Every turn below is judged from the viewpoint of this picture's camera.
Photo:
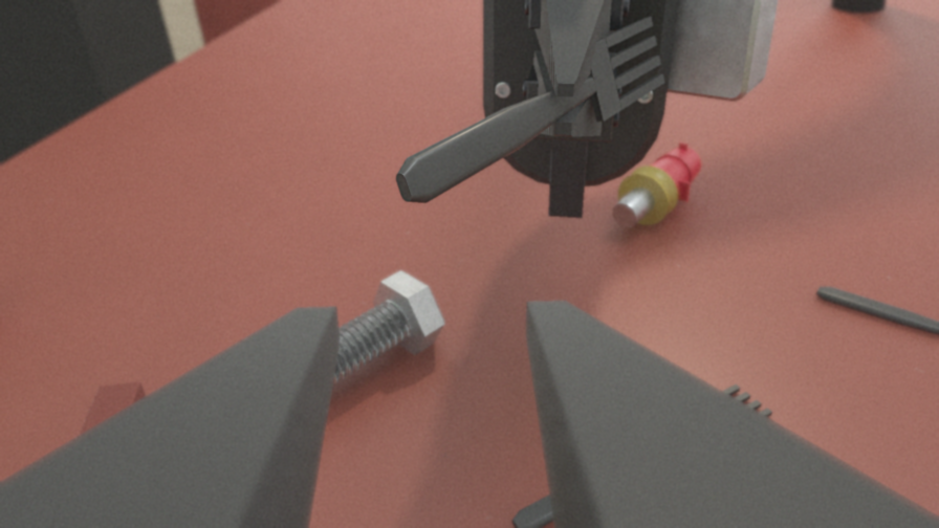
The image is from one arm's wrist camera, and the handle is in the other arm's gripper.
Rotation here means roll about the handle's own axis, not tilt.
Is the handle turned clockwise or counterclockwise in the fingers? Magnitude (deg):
20° counterclockwise
